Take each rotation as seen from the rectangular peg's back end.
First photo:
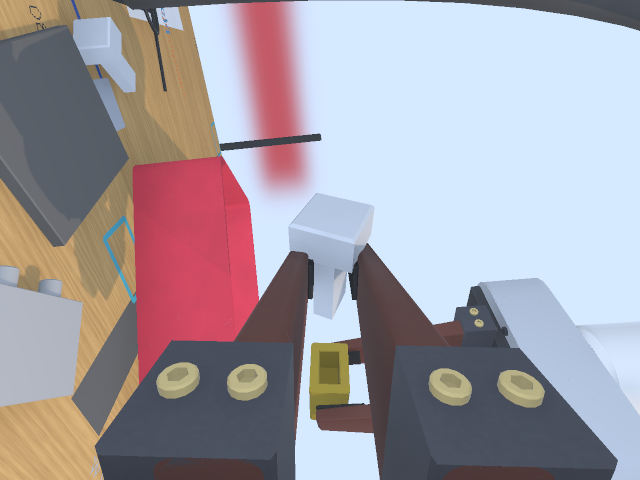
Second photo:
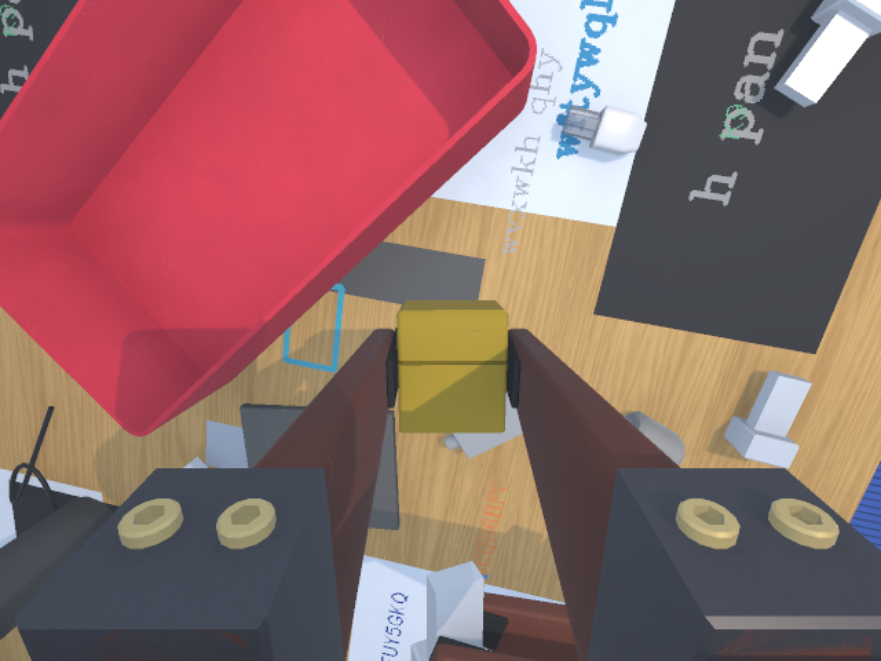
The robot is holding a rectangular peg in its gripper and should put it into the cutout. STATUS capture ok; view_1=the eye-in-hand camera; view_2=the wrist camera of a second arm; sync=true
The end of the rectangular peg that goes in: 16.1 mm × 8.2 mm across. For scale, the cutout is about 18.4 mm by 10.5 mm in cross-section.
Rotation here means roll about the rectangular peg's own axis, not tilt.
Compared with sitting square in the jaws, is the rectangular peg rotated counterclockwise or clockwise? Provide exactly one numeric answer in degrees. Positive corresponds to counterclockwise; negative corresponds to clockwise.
-22
